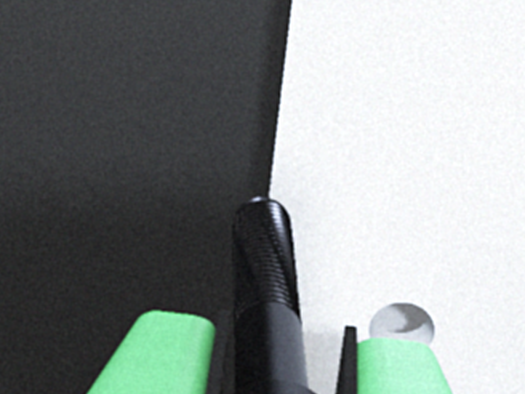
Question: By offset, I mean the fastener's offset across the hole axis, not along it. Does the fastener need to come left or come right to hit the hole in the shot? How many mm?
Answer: Right, 14.5 mm
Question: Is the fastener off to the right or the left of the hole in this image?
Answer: The left
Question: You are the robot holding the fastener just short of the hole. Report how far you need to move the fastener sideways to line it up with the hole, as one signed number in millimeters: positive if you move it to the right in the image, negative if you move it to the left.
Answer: +14.5 mm
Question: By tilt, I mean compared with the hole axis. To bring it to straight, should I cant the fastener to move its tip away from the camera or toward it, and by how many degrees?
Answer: Tip toward the camera, 4°
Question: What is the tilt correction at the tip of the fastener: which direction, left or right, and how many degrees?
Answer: Right, 5°
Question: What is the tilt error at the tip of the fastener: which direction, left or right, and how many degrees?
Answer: Left, 5°
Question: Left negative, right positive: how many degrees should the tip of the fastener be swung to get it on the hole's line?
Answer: 5°
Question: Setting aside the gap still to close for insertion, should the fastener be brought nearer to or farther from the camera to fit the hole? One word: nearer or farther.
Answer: farther
